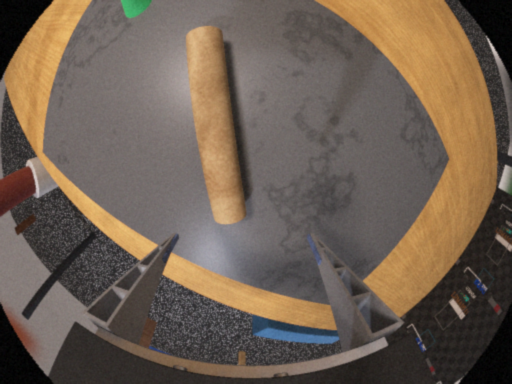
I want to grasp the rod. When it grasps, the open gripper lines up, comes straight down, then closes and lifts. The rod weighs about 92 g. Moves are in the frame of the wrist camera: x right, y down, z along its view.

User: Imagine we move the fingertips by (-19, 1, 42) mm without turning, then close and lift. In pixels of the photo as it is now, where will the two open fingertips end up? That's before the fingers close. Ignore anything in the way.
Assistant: (179, 225) and (276, 227)

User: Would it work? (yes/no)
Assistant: no

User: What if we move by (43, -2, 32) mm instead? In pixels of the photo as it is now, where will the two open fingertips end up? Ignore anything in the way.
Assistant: (236, 227) and (338, 223)

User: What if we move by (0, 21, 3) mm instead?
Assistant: (182, 258) and (304, 259)

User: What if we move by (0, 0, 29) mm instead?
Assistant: (191, 228) and (298, 228)

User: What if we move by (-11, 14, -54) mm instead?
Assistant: (128, 277) and (314, 288)
